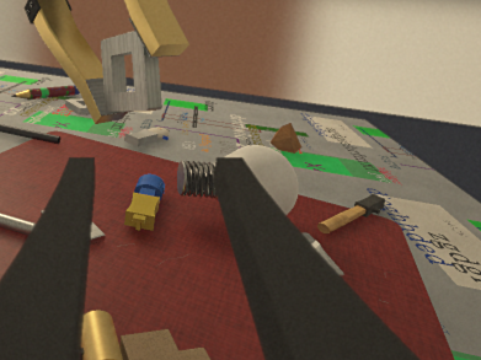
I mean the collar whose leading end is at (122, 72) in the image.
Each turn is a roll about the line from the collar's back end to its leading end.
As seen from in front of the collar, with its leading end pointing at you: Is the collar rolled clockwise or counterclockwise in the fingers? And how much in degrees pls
31° clockwise
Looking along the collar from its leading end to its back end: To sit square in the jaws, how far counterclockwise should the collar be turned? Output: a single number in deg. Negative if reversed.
+31
